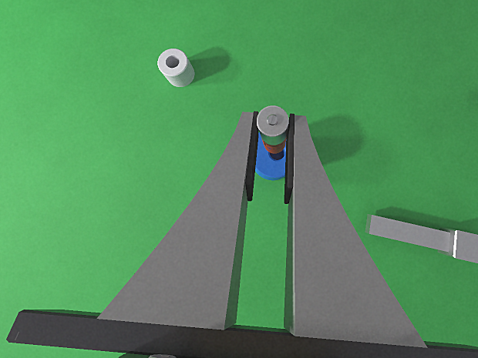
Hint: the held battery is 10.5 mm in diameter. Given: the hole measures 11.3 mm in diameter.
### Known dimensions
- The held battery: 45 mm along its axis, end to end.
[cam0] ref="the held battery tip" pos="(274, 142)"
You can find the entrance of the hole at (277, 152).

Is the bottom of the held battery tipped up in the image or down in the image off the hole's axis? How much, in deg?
up, 1.1°
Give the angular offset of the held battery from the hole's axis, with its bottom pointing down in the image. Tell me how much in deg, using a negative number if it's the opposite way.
-1.1
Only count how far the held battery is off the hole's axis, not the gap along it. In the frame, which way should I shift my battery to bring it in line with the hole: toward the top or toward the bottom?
top
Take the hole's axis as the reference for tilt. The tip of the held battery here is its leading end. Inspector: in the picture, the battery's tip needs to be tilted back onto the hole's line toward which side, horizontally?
Left
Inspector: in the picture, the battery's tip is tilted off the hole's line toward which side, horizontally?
Right
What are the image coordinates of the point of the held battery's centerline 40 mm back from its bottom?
(272, 123)
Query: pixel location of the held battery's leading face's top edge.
(274, 132)
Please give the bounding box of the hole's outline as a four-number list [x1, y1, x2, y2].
[269, 144, 285, 159]
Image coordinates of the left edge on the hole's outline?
(269, 152)
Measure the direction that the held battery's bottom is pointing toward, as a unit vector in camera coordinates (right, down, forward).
[0.05, 0.18, 0.98]
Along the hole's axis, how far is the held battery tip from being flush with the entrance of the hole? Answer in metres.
Hard to tell from nearly end-on: roughly 0.0590 to 0.0800 m. A look from the side would settle it.
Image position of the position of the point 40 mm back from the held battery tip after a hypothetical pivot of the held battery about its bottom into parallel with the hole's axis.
(280, 121)
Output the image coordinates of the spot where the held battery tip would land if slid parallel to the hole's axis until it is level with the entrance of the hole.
(270, 160)
